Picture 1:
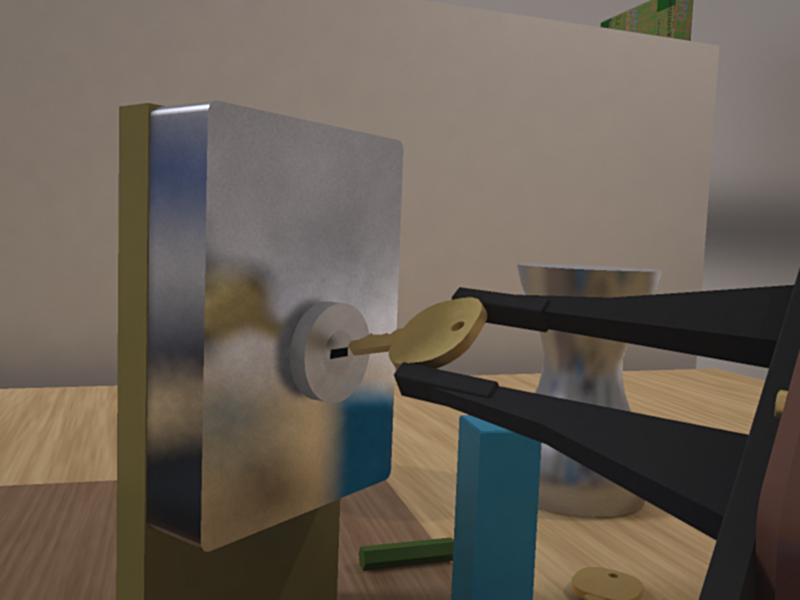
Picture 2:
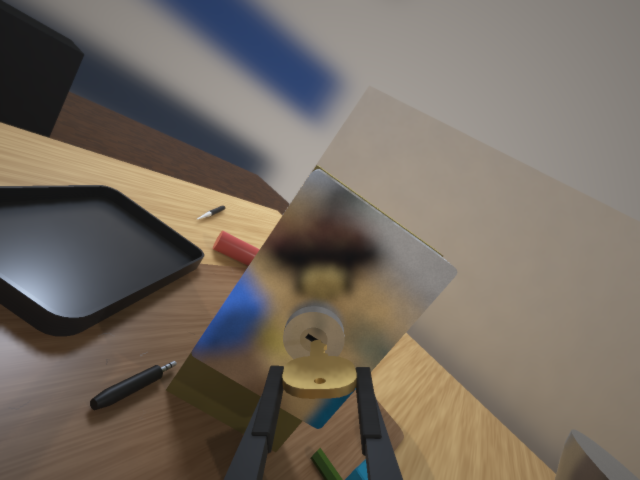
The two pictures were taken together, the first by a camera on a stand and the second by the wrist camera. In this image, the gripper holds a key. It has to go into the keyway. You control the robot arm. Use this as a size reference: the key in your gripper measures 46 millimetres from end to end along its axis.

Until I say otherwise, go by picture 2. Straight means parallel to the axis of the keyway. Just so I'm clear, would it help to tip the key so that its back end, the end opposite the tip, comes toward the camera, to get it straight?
No

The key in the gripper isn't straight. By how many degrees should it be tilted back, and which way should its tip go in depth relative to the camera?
14°, tip toward the camera

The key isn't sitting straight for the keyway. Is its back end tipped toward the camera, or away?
Toward

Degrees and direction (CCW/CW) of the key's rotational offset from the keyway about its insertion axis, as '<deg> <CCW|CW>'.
36 CCW

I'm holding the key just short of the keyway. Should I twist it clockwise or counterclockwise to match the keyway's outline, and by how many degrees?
Clockwise, 36 degrees.

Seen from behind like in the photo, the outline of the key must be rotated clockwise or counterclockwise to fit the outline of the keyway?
clockwise

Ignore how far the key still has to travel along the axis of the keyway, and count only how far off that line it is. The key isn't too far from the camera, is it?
No, it isn't.

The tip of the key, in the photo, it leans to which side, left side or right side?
left

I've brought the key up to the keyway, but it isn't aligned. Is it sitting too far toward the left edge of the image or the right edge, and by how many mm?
The right edge, 2 mm

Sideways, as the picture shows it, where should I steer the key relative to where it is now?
Further left

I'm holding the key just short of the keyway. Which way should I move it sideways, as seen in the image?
Left.
